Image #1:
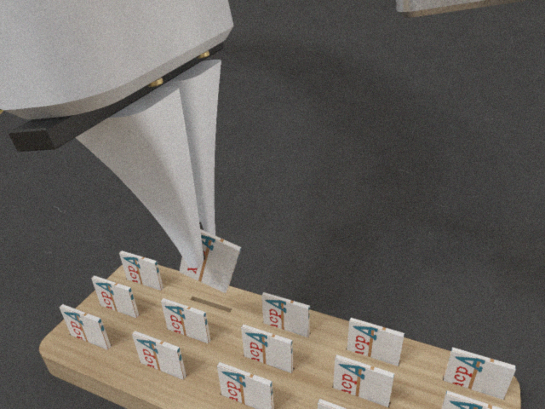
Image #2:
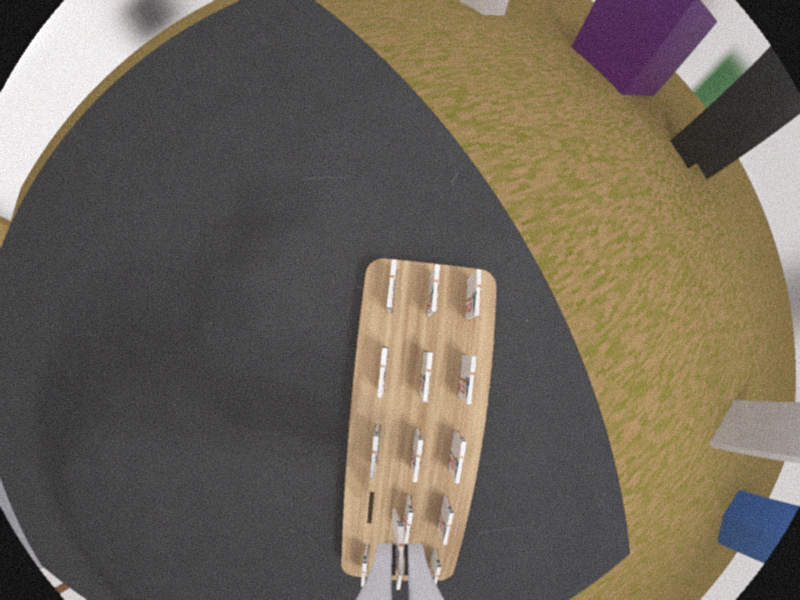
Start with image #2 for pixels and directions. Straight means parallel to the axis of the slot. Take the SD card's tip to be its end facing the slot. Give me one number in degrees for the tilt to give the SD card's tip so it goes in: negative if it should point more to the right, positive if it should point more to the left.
-3°
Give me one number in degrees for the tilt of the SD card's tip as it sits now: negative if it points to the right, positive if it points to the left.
+3°
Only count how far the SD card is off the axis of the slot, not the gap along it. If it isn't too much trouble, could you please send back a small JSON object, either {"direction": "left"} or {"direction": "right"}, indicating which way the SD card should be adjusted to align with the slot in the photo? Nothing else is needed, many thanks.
{"direction": "left"}
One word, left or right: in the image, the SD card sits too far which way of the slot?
right
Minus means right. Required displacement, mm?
13.9 mm
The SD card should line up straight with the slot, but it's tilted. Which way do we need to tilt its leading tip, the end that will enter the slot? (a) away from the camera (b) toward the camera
b
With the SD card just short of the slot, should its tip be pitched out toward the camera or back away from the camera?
Out toward the camera
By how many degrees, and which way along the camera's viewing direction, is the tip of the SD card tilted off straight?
20° away from the camera
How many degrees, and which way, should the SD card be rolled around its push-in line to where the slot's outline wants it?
6° clockwise.
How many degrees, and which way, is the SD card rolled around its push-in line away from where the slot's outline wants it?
6° counterclockwise.
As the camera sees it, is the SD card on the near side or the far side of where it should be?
the near side
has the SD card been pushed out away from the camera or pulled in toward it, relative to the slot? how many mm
pulled in toward the camera, 7.8 mm
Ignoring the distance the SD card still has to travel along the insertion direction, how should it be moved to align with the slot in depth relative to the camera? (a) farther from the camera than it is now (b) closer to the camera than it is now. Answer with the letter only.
a
